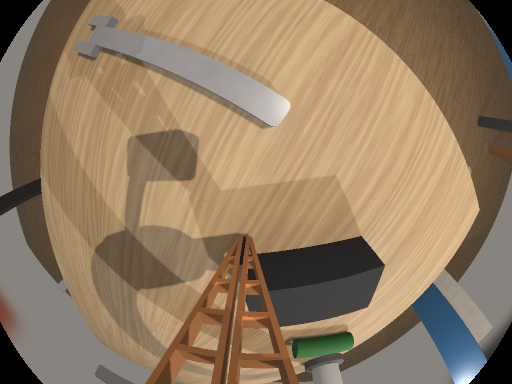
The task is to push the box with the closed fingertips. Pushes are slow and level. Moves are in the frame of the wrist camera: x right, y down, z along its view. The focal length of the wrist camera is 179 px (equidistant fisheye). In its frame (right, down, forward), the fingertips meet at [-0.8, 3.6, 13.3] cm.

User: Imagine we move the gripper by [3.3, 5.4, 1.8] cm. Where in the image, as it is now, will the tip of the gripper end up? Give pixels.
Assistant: [281, 287]

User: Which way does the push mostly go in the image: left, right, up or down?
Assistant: down

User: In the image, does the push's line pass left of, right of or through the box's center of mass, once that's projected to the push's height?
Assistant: Left of it

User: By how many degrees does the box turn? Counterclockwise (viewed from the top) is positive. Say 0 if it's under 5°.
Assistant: 39

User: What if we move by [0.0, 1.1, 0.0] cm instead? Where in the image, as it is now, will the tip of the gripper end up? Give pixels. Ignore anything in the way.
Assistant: [245, 252]

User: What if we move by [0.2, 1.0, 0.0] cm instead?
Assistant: [247, 251]

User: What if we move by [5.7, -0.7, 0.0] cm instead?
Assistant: [317, 228]

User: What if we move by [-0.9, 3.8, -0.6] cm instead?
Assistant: [234, 285]
